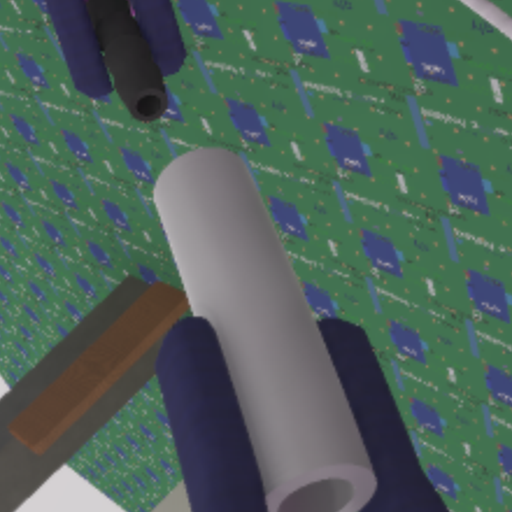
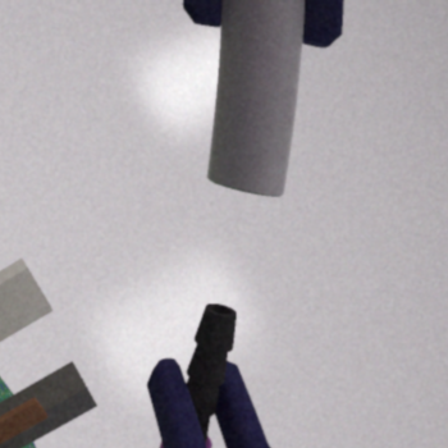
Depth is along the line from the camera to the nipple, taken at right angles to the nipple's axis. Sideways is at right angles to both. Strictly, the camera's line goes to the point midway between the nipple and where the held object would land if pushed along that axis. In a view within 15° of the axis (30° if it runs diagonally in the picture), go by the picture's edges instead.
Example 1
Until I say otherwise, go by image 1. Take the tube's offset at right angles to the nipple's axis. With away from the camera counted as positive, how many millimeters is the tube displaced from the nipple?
-3 mm
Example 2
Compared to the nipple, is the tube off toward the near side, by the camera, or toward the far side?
Toward the near side, 3 mm.
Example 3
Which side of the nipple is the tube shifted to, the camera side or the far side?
The camera side, 3 mm.
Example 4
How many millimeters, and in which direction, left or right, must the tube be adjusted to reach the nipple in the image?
2 mm, left
